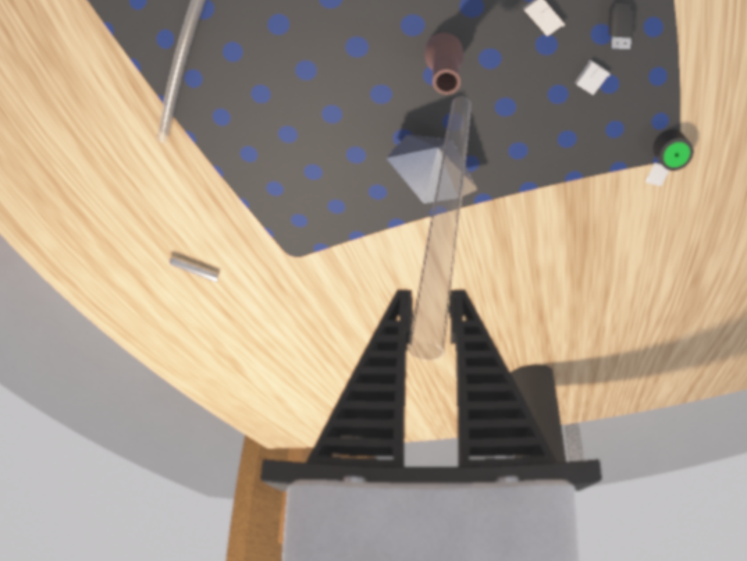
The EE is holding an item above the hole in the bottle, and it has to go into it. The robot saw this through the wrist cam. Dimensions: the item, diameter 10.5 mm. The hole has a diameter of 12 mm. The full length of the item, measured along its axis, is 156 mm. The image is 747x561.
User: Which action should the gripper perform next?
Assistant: Swing the item's back end 7° right, pivoting on its tip. Shift the item 7 mm left and 12 mm to the near side. Then push it straight in.

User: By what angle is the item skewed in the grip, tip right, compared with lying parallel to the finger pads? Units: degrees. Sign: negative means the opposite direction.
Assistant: 7

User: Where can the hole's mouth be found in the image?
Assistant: [446, 82]

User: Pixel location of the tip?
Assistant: [461, 104]

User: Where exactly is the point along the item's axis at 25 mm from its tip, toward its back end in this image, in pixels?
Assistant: [458, 125]

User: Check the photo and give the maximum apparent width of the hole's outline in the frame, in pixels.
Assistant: 22

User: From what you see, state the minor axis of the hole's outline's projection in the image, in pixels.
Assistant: 19

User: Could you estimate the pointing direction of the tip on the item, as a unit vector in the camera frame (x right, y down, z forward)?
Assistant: [0.12, -0.82, 0.56]

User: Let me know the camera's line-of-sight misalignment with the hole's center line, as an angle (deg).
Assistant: 21

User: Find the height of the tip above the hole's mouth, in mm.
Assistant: 7

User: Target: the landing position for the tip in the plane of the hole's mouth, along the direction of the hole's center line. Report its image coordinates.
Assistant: [460, 99]
